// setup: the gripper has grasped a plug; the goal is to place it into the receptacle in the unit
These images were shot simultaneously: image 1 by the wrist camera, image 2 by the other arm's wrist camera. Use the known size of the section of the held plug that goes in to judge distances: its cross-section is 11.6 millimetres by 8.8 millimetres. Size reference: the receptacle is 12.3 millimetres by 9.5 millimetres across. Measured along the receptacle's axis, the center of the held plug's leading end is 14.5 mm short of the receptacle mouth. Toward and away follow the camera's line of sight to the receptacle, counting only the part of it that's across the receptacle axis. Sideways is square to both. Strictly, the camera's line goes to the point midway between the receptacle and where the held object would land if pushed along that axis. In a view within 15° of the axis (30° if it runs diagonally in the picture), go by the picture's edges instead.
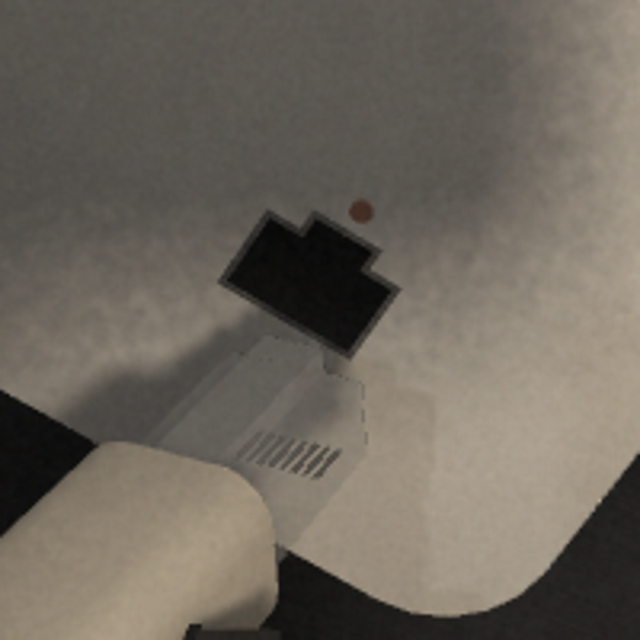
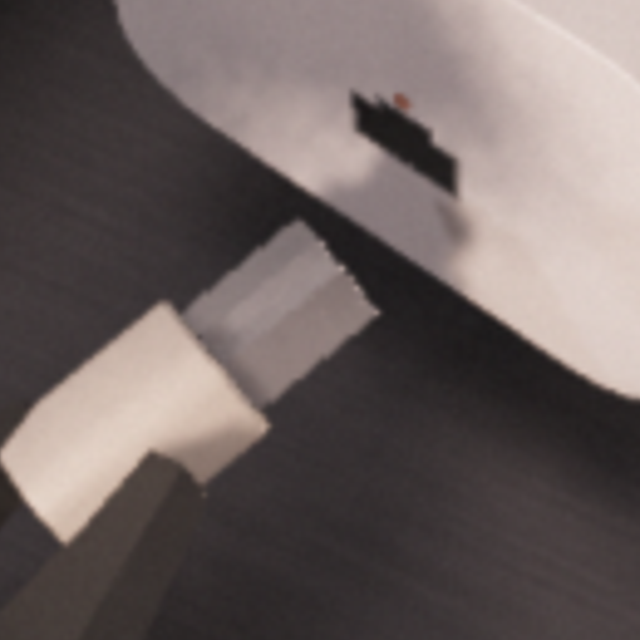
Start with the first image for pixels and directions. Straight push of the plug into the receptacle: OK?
No. Tilt the plug's tail end 17° right and 9° to the near side, pivoting on its tip. Roll it 34° clockwise, as seen from its tail end. Move the plug 3 mm left and 1 mm to the near side. Then guide it straight in.
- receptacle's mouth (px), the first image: (309,285)
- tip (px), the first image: (300,401)
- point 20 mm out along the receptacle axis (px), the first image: (252,423)
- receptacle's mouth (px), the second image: (405,144)
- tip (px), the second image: (337,265)
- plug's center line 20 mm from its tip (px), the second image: (178,396)
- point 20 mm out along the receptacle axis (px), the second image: (279,289)
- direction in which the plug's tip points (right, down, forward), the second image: [0.77, -0.63, 0.03]
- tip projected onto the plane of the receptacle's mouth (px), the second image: (428,160)
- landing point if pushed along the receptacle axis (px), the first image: (337,303)
